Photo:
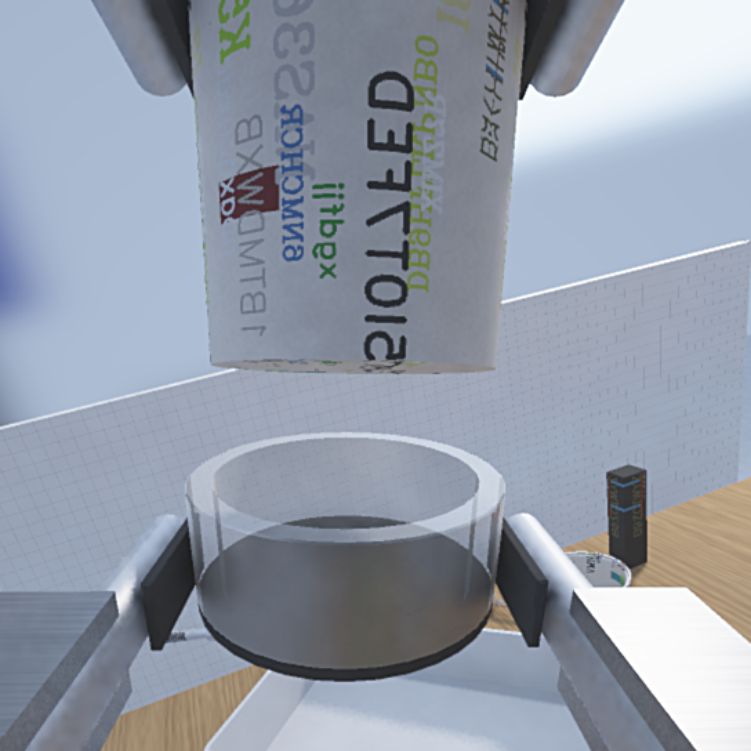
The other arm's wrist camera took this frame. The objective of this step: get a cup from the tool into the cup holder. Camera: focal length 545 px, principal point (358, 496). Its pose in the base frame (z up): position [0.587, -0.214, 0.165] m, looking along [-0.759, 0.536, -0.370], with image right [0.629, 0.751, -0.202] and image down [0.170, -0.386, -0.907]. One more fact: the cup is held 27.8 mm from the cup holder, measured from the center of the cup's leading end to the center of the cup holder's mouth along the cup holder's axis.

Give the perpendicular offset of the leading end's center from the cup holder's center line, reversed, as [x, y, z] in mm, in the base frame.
[-17.6, 12.4, 0.3]

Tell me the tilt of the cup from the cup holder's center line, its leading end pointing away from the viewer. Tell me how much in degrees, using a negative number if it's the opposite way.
-11

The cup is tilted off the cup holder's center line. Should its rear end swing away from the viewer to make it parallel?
no

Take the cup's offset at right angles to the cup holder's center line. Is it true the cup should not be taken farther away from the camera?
No

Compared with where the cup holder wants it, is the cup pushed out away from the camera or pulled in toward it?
Pulled in

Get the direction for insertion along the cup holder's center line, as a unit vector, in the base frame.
[-0.13, -0.16, -0.98]

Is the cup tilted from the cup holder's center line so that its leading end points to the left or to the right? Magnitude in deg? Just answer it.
left, 1 deg

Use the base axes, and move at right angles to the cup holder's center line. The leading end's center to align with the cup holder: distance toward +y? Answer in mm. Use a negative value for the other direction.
12.4

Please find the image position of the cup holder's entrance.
(346, 473)

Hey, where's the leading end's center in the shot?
(353, 368)

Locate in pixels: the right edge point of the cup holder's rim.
(476, 473)

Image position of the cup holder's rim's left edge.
(215, 472)

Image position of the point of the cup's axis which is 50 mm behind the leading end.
(357, 58)

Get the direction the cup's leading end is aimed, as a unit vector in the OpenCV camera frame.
[-0.01, 0.98, 0.18]

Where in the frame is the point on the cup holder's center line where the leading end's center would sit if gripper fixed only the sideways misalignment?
(346, 353)

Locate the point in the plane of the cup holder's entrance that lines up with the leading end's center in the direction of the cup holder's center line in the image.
(353, 508)

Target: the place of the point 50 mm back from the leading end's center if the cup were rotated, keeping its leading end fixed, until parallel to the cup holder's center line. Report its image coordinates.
(354, 25)
